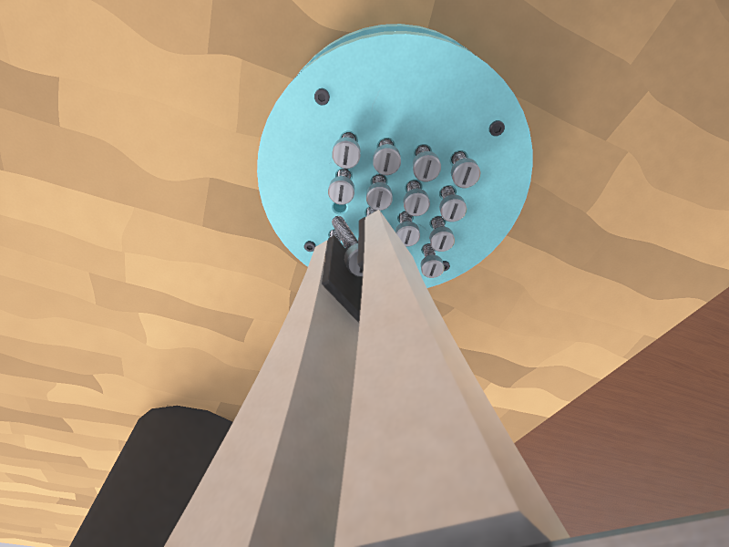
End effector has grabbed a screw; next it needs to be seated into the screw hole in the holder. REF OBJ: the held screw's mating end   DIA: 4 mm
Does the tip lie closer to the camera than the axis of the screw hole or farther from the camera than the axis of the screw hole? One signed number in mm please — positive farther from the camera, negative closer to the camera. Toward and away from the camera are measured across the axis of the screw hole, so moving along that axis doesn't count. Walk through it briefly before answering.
Tip at (337, 221), screw hole at (339, 207)
Gap along the axis ≈ 9.2 mm
Pushed straight in, it lands at (340, 207)
Its miss has a component of 0.3 px closer to the camera
Scale that way ≈ 2.68 px/mm
Offset = 0.3 / 2.68 = 0.1 mm
Answer: -0.1
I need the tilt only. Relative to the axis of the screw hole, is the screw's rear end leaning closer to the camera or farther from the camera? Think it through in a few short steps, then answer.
Tip at (337, 221)
20 mm back along its center line: (351, 244)
If it were straight, that would be at (331, 260)
The difference has a component of 15.6 px closer to the camera
At about 3.05 px/mm, that's 15.6 / 3.05 = 5.1 mm
Its rear end leans asin(5.1 / 20) = 15° that way, so its tip points farther from the camera
Answer: closer
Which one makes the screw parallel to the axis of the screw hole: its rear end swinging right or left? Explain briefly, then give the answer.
Tip at (337, 221)
20 mm back along its center line: (351, 244)
If it were straight, that would be at (331, 260)
The difference has a component of 17.4 px right
At about 3.77 px/mm, that's 17.4 / 3.77 = 4.6 mm
Its rear end leans asin(4.6 / 20) = 13° that way, so its tip points left
Answer: left
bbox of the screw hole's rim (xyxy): [332, 201, 346, 213]
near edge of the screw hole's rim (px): (340, 201)
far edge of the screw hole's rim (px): (338, 213)
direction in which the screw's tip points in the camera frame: [-0.25, -0.43, 0.87]
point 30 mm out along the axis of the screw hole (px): (330, 262)
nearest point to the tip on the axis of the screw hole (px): (337, 221)
